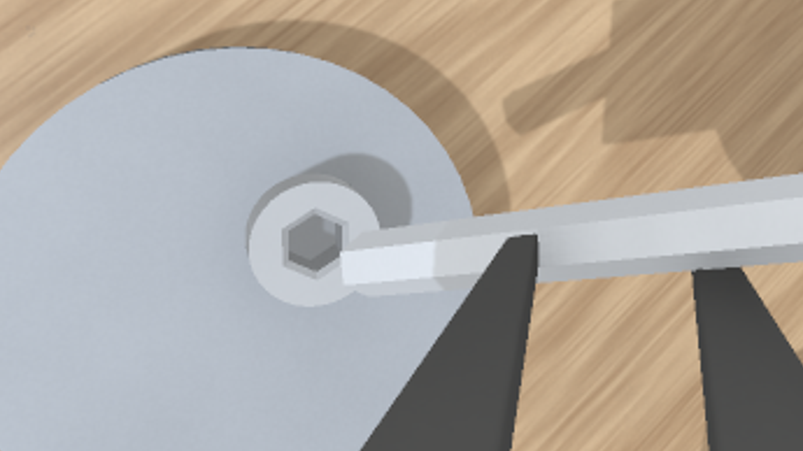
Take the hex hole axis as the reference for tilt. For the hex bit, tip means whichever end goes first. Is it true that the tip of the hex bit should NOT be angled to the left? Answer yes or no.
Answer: yes
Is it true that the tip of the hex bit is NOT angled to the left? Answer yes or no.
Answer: no
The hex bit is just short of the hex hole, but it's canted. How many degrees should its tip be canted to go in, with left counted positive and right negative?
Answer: -30°
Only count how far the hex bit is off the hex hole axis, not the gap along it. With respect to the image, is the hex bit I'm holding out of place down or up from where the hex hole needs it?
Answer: up
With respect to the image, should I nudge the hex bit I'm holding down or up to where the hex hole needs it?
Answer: down
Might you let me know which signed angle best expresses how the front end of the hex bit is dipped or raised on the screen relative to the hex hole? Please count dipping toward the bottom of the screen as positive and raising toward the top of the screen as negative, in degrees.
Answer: +11°
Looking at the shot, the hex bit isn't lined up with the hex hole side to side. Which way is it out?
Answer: Right
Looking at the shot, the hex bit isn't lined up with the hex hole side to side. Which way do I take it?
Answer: Left
